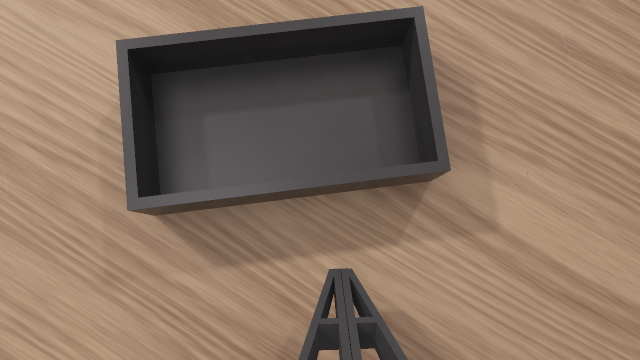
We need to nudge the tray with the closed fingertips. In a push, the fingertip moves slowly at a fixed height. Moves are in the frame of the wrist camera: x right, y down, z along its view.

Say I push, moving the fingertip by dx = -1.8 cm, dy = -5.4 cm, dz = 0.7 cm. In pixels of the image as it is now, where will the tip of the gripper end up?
(290, 127)

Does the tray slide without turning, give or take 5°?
Yes.

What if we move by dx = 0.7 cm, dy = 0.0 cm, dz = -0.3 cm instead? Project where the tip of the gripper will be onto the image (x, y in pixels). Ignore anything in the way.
(361, 279)
